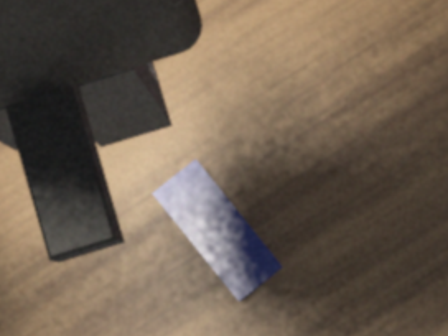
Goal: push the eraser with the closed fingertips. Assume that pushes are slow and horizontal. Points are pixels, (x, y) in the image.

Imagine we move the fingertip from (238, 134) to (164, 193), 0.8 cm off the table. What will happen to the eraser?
It slides, and turns counterclockwise by about 45° (seen from above).
